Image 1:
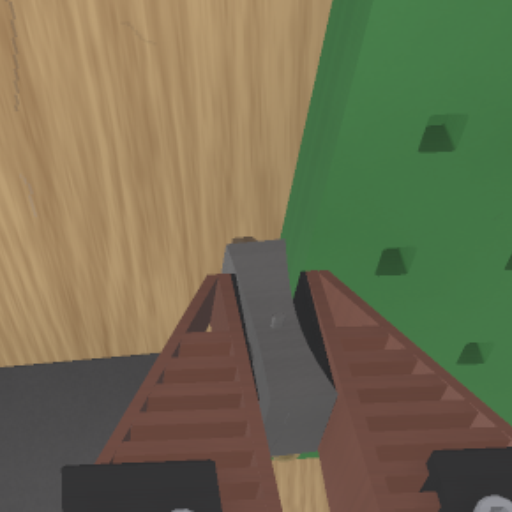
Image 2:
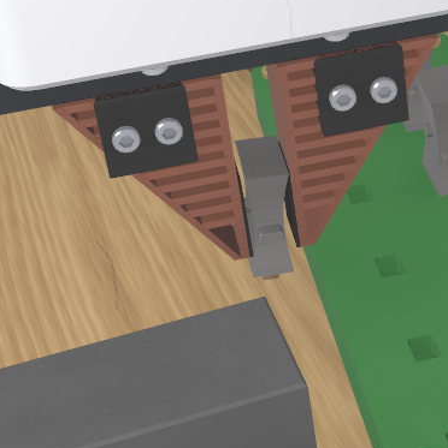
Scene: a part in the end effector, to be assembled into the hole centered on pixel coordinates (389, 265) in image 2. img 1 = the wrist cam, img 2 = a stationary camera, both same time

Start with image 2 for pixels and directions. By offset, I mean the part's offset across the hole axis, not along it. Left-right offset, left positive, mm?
25 mm
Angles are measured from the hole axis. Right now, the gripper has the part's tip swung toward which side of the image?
Left
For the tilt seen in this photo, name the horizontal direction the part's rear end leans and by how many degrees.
Right, 4°
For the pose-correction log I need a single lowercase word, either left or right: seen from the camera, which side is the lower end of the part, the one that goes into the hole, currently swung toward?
left
